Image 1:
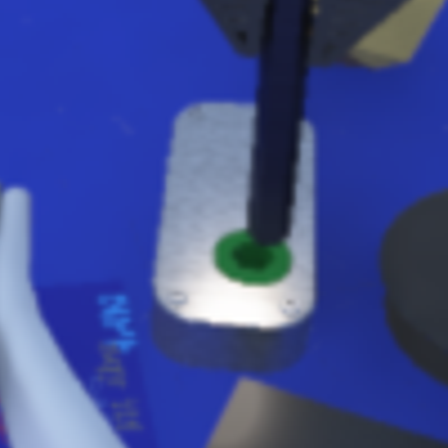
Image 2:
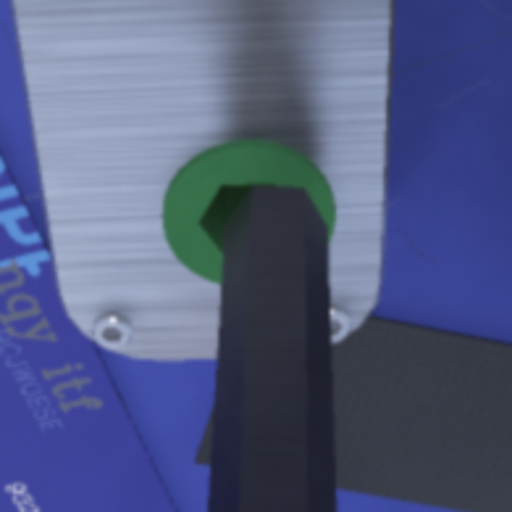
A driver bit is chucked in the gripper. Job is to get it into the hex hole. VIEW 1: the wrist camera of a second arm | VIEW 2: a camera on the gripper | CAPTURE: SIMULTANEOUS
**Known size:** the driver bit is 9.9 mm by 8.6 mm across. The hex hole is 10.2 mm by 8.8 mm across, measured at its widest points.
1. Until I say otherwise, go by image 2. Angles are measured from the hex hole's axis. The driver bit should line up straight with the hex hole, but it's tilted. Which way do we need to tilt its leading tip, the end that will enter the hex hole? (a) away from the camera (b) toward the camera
b

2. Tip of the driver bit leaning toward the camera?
No

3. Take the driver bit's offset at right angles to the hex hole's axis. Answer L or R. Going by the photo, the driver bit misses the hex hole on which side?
R

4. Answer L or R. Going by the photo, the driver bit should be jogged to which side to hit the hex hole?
L

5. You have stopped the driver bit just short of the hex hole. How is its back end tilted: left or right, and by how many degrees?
Left, 2°

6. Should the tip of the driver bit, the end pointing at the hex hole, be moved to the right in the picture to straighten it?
No

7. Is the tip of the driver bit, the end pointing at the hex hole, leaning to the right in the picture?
Yes

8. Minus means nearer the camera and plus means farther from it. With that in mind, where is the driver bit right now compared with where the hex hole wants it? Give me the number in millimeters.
-2.7 mm

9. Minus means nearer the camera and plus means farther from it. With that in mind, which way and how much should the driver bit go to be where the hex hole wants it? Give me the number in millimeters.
+2.7 mm

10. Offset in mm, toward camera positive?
2.7 mm

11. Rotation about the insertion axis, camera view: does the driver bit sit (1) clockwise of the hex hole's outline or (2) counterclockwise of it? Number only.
1
